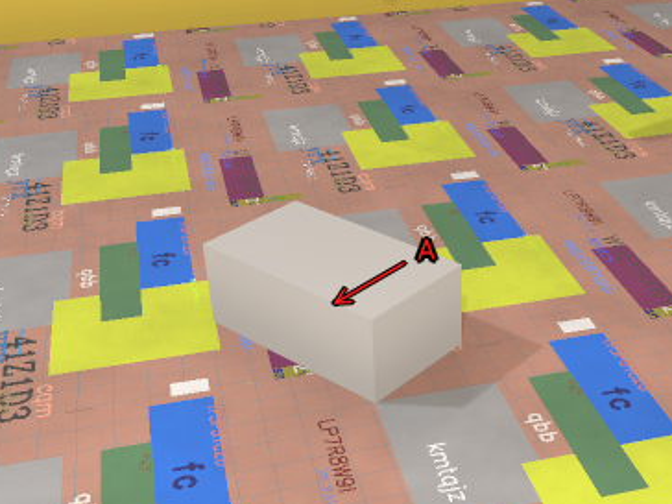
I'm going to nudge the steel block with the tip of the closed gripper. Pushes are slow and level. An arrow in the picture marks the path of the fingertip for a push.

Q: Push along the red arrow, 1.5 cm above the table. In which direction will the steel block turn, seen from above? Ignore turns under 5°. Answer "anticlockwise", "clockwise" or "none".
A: none
